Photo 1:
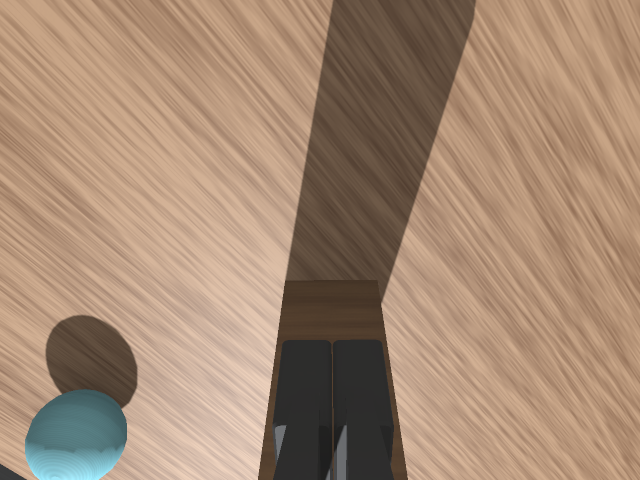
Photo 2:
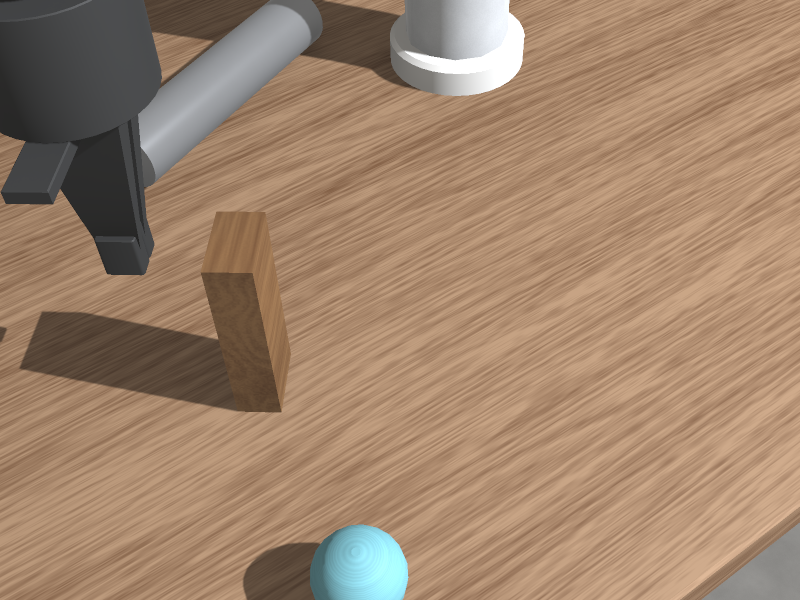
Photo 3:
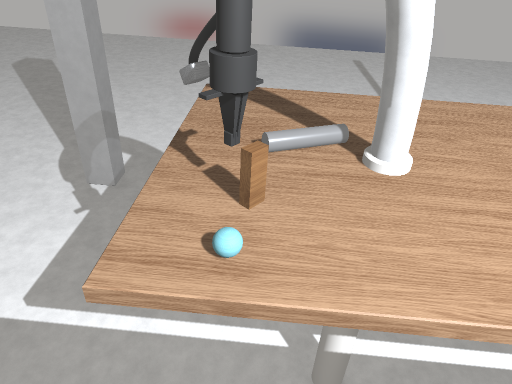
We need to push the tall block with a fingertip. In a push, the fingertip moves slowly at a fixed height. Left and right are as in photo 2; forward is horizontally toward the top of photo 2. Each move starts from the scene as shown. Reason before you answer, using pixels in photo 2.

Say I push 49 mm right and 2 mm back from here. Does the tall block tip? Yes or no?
Center of mass: [250, 317]
Path: [131, 258] to [245, 260]
The push is 85 mm up, and the edge of the base is 11 mm past the center of mass.
Tipping takes table friction over about 0.1, and most tables have more.
Answer: Yes

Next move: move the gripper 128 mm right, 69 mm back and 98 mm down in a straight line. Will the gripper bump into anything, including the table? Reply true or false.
Path of the gripper's tip: [131, 258] to [435, 513]
Height above the table: 85 mm to -13 mm
After 33 mm, a finger hits the tall block at [202, 264].
Answer: true
